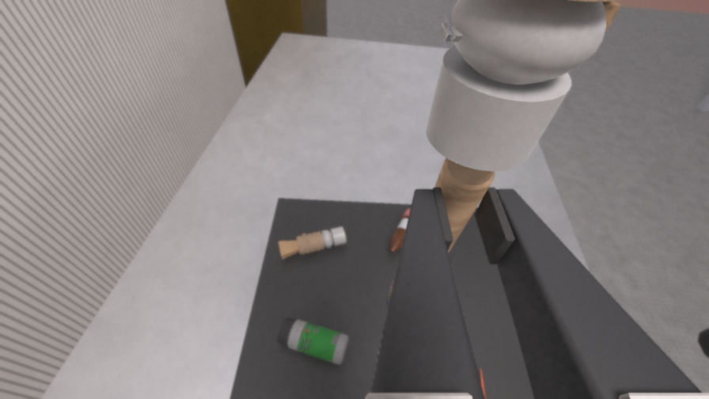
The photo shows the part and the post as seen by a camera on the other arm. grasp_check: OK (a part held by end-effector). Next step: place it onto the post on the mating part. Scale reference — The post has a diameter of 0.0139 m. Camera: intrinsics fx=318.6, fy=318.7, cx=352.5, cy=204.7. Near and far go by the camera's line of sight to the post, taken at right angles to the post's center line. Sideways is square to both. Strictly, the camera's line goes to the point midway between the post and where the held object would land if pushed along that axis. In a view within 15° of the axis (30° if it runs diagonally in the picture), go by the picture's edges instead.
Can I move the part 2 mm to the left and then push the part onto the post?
No. That move goes the wrong way. Swing the part's back end 8° toward the viewer, pivoting on its leading end. Shift the part 2 mm to the right. Then guide it straight on.
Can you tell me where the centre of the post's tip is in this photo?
[469, 167]
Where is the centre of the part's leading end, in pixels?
[476, 136]
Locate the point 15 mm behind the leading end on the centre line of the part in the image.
[500, 78]
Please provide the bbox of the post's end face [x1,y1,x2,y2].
[447, 150, 492, 185]
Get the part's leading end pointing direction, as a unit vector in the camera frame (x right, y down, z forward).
[-0.04, 0.65, 0.76]
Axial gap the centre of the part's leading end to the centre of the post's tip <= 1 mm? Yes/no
no
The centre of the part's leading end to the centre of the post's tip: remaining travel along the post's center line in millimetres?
11 mm
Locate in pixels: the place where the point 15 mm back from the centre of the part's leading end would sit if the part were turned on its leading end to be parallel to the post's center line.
[500, 84]
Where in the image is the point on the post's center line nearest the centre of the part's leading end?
[483, 139]
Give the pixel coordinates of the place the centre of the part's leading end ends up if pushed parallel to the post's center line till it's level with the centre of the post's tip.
[463, 164]
